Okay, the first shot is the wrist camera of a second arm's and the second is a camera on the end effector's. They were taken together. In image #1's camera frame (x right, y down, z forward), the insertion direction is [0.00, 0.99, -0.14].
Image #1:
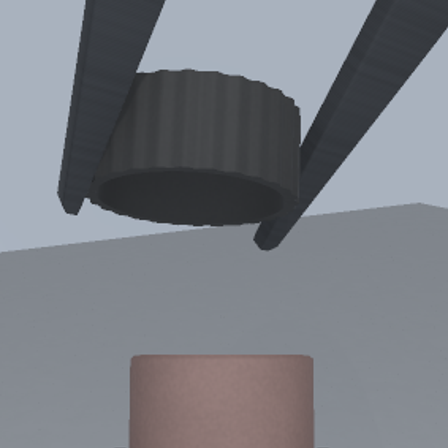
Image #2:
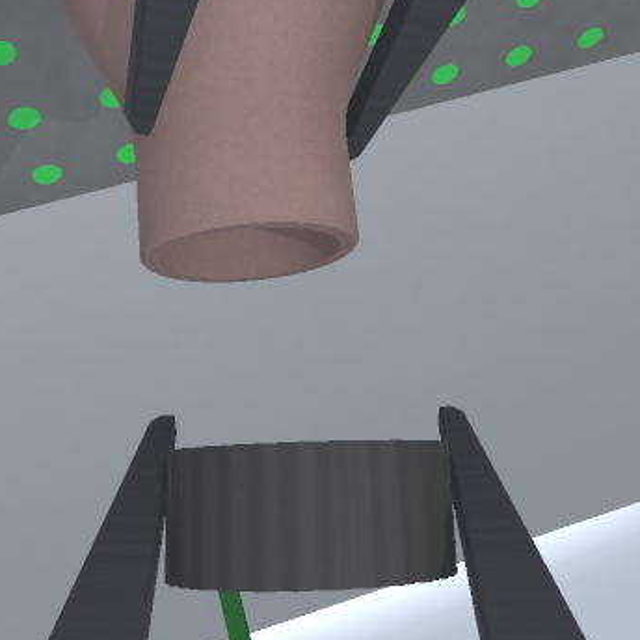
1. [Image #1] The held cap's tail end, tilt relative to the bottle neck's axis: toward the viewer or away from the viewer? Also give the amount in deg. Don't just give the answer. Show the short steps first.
Leading end at (191, 200)
10 mm back along its center line: (193, 147)
If it were straight, that would be at (191, 146)
The difference has a component of 1.1 px away from the viewer
At about 1.42 px/mm, that's 1.1 / 1.42 = 0.8 mm
Its tail end leans asin(0.8 / 10) = 5° that way, so its leading end points toward the viewer
Answer: Away, 5°
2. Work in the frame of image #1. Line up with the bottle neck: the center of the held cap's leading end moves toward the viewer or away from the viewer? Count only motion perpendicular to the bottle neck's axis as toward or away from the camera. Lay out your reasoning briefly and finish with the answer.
Image #1: leading end at (191, 200), bottle neck at (221, 355)
Image #2: leading end at (307, 447), bottle neck at (251, 255)
Let g be the gap along the axis, d the offset away from image #1's camera, and s the offset to the right in image #1
s ≈ -5.6 mm
In image #1 it looks 27.9 mm out along the axis: 1.0 g - 0.01 d = 27.9
In image #2 it looks 5.5 mm across the axis (right is positive): -0.5 d - 0.87 s = 5.5
Solving: g = 27.9 mm, d = -1.3 mm
Answer: Away
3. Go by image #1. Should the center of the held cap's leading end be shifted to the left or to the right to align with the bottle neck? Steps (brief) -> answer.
Leading end at (191, 200), bottle neck at (221, 355)
Gap along the axis ≈ 27.8 mm
Pushed straight on, it lands at (190, 355)
Its miss has a component of 31.5 px to the left
Scale that way ≈ 5.64 px/mm
Offset = 31.5 / 5.64 = 5.6 mm
Answer: Right
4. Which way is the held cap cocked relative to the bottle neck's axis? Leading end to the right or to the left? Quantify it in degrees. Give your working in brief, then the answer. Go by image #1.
Leading end at (191, 200)
10 mm back along its center line: (193, 147)
If it were straight, that would be at (191, 146)
The difference has a component of 2.4 px to the right
At about 5.46 px/mm, that's 2.4 / 5.46 = 0.4 mm
Its tail end leans asin(0.4 / 10) = 2° that way, so its leading end points to the left
Answer: Left, 2°
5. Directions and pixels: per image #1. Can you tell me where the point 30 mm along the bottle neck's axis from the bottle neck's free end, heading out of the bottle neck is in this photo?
(221, 190)
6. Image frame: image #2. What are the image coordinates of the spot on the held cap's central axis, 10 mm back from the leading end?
(310, 523)
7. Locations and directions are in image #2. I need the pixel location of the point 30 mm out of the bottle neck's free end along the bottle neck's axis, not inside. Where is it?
(270, 467)
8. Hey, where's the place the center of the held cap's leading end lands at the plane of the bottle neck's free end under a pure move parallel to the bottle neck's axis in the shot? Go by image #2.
(287, 254)
